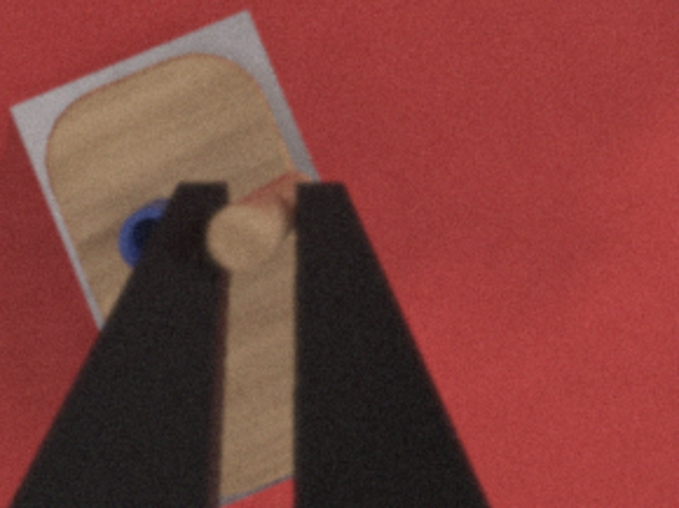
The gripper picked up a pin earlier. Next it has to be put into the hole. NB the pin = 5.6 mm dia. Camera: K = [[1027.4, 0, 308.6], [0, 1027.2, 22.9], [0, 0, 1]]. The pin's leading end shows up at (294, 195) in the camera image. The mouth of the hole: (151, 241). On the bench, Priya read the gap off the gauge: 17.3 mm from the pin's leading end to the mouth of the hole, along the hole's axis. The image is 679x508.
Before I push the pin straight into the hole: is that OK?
Not yet. Tilt the pin's rear end 8° right, pivoting on its tip. Shift the pin 19.2 mm left and 8.2 mm toward the bottom of the picture. Then guide it straight in.

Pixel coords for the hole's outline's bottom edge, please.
(151, 265)

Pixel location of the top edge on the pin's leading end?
(294, 171)

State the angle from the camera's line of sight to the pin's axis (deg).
11°

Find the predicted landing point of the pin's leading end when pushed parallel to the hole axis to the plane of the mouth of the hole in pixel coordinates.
(296, 179)

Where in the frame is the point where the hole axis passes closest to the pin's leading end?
(128, 266)

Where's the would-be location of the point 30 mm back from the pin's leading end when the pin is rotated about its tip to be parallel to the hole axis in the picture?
(289, 236)
